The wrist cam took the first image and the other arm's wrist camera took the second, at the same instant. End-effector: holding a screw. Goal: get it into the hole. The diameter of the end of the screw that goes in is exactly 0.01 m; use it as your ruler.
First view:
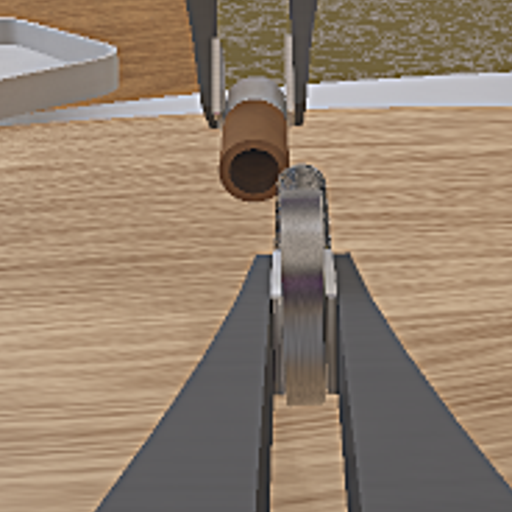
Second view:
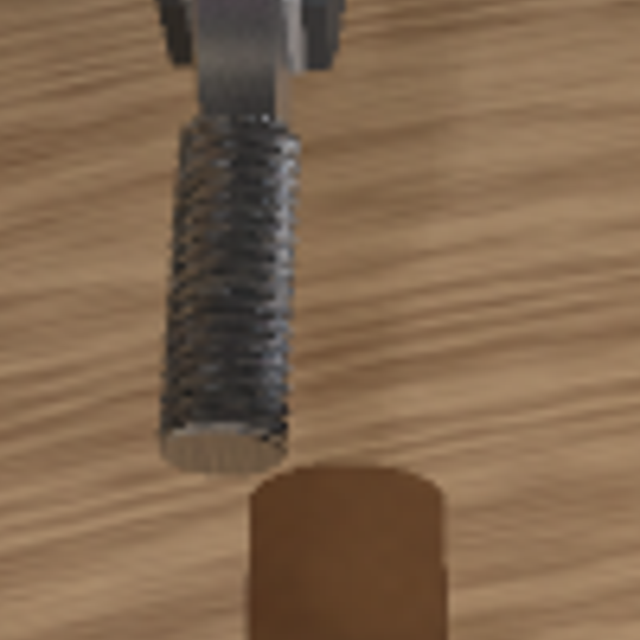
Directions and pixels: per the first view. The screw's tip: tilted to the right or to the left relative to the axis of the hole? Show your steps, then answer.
Tip at (301, 185)
50 mm back along its center line: (304, 342)
If it were straight, that would be at (314, 350)
The difference has a component of 9.7 px to the left
At about 6.82 px/mm, that's 9.7 / 6.82 = 1.4 mm
Its rear end leans asin(1.4 / 50) = 2° that way, so its tip points to the right
=> Right
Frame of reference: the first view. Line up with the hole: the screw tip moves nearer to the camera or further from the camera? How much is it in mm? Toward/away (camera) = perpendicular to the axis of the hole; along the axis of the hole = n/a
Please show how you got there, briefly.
The first view: tip at (301, 185), hole at (254, 171)
The second view: tip at (222, 455), hole at (347, 501)
Let g be the gap along the axis, d the offset away from the first view's camera, and s the offset to the right in the first view
s ≈ 9.3 mm
In the first view it looks 2.5 mm out along the axis: 0.47 g + 0.88 d - 0.05 s = 2.5
In the second view it looks 3.5 mm out along the axis: 0.93 g - 0.37 d = 3.5
Solving: g = 4.2 mm, d = 1.1 mm
=> 1.1 mm nearer
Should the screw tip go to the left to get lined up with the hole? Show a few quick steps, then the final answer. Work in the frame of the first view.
Tip at (301, 185), hole at (254, 171)
Gap along the axis ≈ 4.3 mm
Pushed straight in, it lands at (300, 175)
Its miss has a component of 46.3 px to the right
Scale that way ≈ 5.0 px/mm
Offset = 46.3 / 5.0 = 9.3 mm
=> Yes
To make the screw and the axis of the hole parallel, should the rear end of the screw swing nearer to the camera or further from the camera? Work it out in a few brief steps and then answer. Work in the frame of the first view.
If it were straight, the screw would be seen about 29° from end-on
It's seen about 27° from end-on
Its rear end leans 29 - 27 = 2° nearer to the camera, so its tip points further from the camera
=> Further
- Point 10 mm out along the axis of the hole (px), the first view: (253, 196)
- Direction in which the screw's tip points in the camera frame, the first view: [-0.02, -0.55, 0.84]
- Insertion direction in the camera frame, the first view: [-0.05, -0.58, 0.82]
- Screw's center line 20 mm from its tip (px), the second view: (235, 218)
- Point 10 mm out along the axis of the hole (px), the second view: (347, 378)
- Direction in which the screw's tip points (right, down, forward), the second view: [-0.03, 0.98, -0.19]
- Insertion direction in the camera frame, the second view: [0.00, 0.98, -0.22]
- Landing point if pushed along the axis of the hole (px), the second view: (220, 508)
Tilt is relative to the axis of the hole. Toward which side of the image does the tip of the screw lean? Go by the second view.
Left
